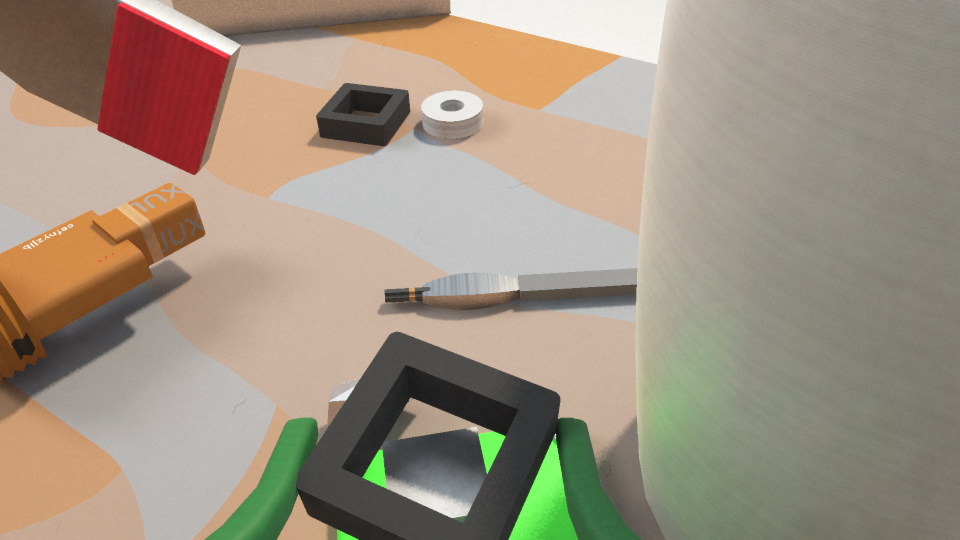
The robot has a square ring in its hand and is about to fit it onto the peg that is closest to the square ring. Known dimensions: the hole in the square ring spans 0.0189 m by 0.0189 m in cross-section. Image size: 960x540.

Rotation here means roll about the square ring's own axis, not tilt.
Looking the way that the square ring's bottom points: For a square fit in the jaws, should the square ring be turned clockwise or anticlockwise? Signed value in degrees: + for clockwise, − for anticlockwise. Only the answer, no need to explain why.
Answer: -25
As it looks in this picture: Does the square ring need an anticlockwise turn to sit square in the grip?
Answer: yes
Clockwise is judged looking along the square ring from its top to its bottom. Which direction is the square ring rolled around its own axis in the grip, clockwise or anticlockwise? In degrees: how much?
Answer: 25 degrees clockwise
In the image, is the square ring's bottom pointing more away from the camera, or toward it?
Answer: away
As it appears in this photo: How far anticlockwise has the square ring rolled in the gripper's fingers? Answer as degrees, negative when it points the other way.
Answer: -25
